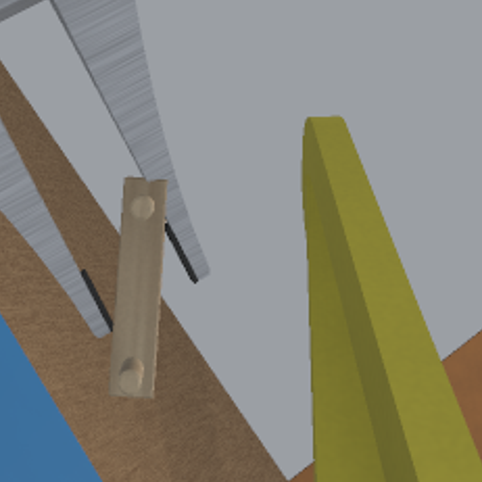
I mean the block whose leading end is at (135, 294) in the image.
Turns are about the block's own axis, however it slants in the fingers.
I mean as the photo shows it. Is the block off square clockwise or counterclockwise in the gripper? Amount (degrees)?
Clockwise, 32 degrees
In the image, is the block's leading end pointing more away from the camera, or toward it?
Toward
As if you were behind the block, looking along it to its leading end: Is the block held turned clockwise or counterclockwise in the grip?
Counterclockwise
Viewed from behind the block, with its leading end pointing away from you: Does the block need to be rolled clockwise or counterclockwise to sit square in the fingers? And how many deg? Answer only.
Clockwise, 32 degrees
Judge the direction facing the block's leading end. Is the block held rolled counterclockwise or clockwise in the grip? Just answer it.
Clockwise
